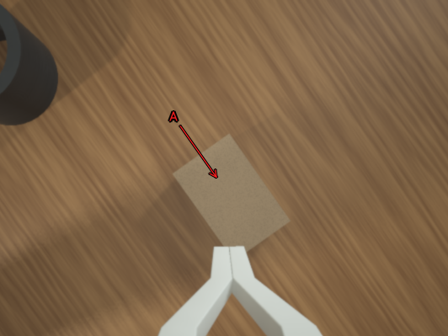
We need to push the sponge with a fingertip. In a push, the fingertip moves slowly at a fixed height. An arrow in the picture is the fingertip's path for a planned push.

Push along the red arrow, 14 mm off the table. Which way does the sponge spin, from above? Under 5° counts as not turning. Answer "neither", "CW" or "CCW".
neither
